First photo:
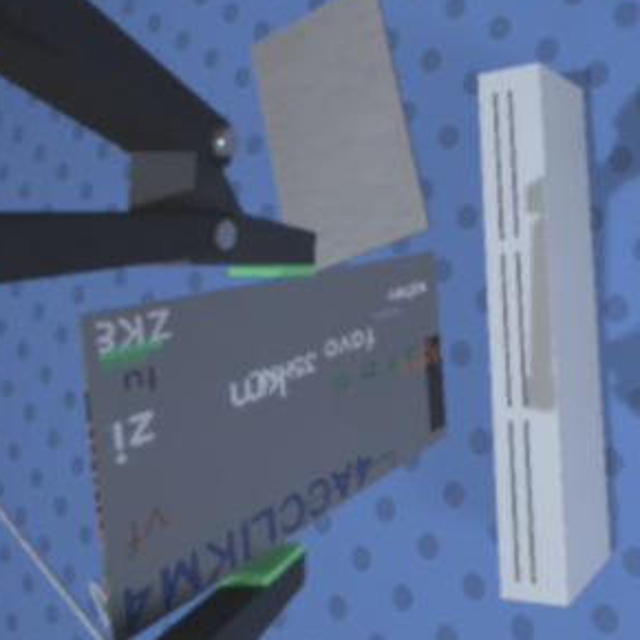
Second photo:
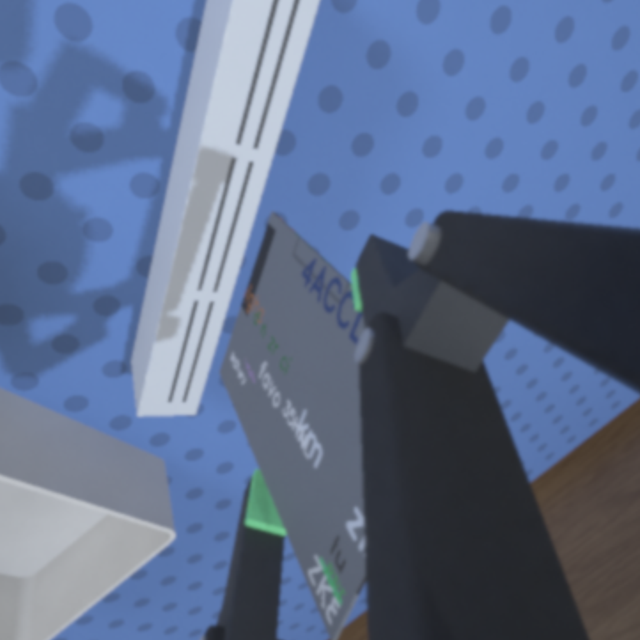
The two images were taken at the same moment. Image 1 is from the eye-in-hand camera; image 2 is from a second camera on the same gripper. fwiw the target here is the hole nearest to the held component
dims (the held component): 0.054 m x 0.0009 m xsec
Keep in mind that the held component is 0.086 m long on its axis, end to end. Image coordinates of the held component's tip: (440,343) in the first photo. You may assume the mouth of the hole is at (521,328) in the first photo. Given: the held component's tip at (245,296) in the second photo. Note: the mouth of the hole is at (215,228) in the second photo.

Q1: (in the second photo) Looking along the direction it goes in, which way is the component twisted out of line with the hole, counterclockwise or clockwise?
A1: It's twisted 4° clockwise out of line.
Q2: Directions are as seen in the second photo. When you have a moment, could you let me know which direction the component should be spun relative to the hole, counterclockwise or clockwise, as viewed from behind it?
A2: Counterclockwise
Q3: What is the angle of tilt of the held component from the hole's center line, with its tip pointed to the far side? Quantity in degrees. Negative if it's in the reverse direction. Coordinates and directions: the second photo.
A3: +6
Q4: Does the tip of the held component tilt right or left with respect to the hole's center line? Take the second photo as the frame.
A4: left
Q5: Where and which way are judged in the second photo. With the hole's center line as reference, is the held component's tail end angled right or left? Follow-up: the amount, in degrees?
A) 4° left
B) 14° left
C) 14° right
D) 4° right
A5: D
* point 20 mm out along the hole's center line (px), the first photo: (489,334)
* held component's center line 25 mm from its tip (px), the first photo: (377,369)
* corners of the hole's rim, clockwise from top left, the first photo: (515,252), (519,252), (527,405), (522,405)
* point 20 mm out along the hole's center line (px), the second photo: (227,255)
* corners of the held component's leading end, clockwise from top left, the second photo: (269,215), (272,216), (222,368), (220,368)
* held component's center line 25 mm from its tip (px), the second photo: (271,337)
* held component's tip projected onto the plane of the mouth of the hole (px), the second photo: (215,228)
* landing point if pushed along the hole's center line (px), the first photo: (521,328)
